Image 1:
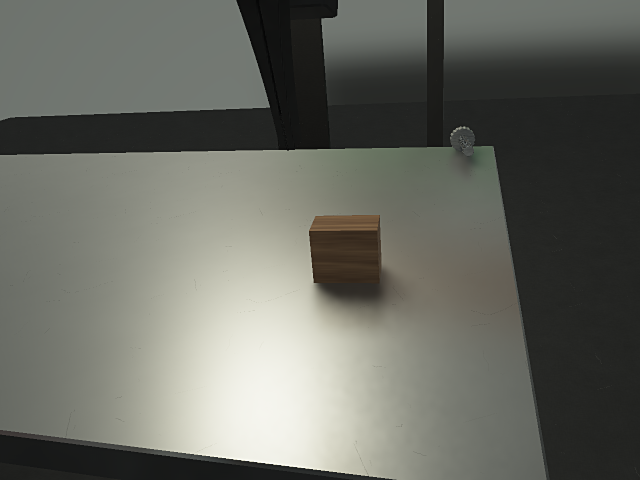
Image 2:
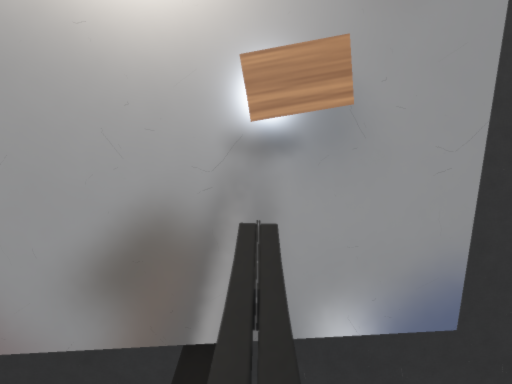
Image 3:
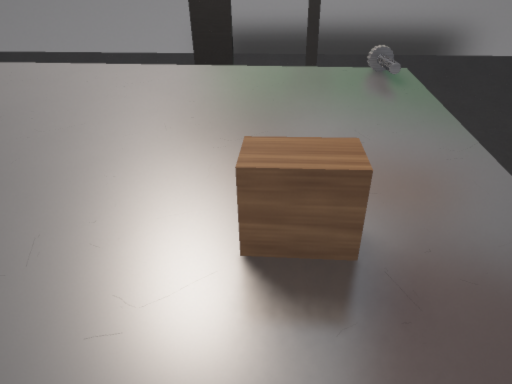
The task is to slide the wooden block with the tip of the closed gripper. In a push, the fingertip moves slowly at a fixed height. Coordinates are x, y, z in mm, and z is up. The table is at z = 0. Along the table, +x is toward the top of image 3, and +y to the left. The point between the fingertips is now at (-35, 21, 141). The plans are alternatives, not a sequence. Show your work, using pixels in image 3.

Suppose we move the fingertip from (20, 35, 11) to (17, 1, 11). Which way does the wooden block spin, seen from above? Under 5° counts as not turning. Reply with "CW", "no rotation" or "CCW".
Center of mass: (299, 196)
Path: (211, 218) to (272, 220)
The line of the push goes through the center of mass.
That leaves almost no lever to turn it.
Answer: no rotation

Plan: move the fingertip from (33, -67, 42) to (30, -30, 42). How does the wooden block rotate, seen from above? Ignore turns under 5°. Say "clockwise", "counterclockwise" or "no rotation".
Center of mass: (299, 196)
Path: (392, 155) to (327, 158)
Looking along the push, its line passes 14 mm right of the center of mass.
Pushing on the right turns it counterclockwise.
Answer: counterclockwise

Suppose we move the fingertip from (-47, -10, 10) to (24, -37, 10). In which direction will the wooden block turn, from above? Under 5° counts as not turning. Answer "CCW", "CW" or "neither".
Center of mass: (299, 196)
Path: (303, 311) to (337, 212)
Looking along the push, its line passes 19 mm right of the center of mass.
Pushing on the right turns it counterclockwise.
Answer: CCW

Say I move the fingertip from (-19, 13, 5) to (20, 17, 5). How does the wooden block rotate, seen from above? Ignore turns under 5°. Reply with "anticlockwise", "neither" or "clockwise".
Center of mass: (299, 196)
Path: (250, 272) to (244, 225)
Looking along the push, its line passes 30 mm left of the center of mass.
Pushing on the left turns it clockwise.
Answer: clockwise

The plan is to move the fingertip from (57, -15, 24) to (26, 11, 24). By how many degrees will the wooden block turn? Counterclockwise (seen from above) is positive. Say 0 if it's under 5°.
Center of mass: (299, 196)
Path: (293, 167) to (253, 192)
Looking along the push, its line passes 26 mm right of the center of mass.
Pushing on the right turns it counterclockwise.
Answer: 36

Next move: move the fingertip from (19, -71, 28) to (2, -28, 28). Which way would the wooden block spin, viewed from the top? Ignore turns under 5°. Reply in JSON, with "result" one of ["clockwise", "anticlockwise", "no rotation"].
Center of mass: (299, 196)
Path: (405, 188) to (331, 207)
Looking along the push, its line passes 18 mm left of the center of mass.
Pushing on the left turns it clockwise.
Answer: {"result": "clockwise"}
